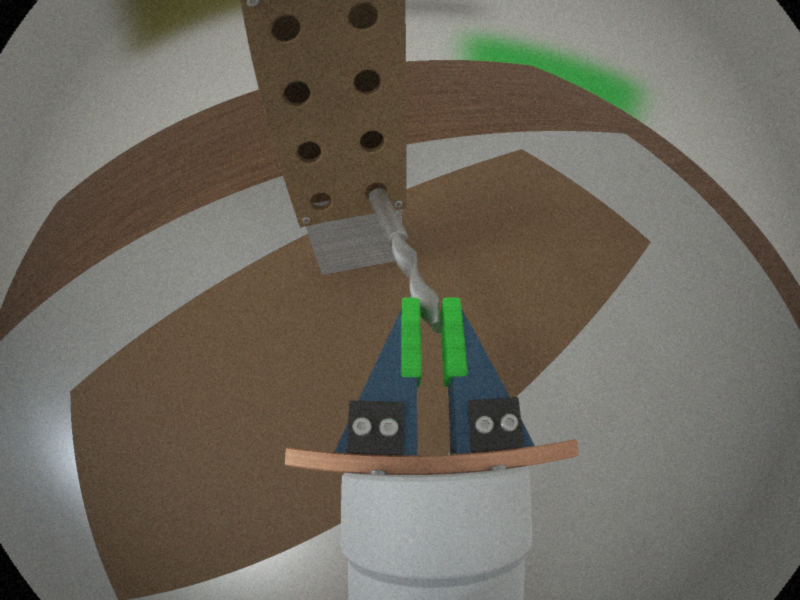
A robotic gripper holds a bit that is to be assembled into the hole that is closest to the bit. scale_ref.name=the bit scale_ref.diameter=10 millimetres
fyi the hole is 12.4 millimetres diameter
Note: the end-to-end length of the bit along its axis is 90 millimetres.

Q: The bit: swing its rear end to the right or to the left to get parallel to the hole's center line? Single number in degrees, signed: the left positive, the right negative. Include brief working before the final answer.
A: Leading end at (377, 194)
50 mm back along its center line: (404, 253)
If it were straight, that would be at (394, 258)
The difference has a component of 10.9 px to the right
At about 2.24 px/mm, that's 10.9 / 2.24 = 4.9 mm
Its rear end leans asin(4.9 / 50) = 6° that way, so its leading end points to the left
Answer: 6
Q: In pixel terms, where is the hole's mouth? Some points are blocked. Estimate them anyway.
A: (376, 192)
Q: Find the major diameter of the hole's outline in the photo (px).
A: 22
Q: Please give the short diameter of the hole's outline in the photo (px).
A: 17
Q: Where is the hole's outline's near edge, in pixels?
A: (374, 184)
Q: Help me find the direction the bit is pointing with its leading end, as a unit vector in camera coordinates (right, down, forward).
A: [-0.31, -0.76, 0.56]
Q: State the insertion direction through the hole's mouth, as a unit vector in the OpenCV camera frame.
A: [-0.22, -0.81, 0.55]
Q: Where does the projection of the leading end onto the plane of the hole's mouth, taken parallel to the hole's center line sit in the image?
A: (376, 192)
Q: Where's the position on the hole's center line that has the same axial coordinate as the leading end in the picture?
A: (377, 195)
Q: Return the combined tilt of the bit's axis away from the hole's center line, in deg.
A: 6
